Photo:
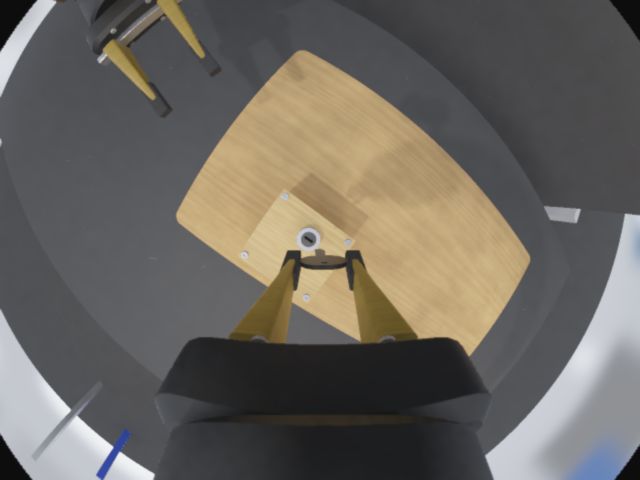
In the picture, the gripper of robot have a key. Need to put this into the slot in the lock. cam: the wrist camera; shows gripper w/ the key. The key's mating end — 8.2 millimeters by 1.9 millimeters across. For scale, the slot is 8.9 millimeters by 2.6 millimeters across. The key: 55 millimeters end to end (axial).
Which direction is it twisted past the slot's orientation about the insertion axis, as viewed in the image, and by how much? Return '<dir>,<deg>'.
counterclockwise,37.0
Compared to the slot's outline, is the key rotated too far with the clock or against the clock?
against
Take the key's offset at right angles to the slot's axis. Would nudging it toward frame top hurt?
No
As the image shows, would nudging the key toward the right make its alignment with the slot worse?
Yes
